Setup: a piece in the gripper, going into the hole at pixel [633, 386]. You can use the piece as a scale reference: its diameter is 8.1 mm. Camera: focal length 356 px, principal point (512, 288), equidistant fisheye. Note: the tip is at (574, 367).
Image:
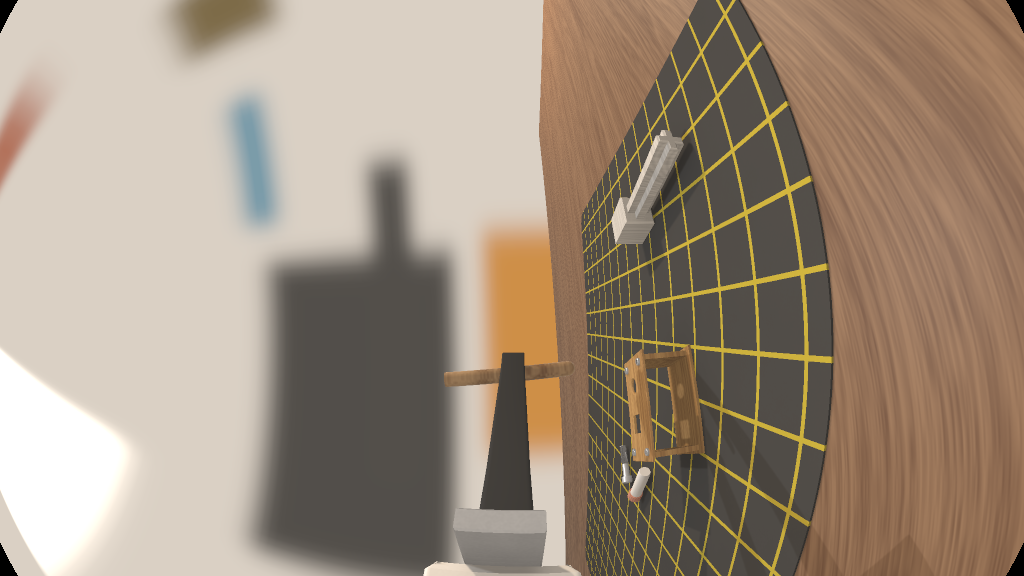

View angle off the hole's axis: 72°
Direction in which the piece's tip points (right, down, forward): [1.00, -0.09, 0.01]
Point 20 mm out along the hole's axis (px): (600, 389)
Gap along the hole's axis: 35.2 mm
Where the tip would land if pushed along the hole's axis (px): (636, 363)
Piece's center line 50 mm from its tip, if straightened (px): (482, 370)
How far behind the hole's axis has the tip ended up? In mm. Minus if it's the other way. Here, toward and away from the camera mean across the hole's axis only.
-7.8
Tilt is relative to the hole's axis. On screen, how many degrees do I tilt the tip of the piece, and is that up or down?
4°, down
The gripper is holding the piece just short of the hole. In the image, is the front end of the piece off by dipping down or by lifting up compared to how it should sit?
up
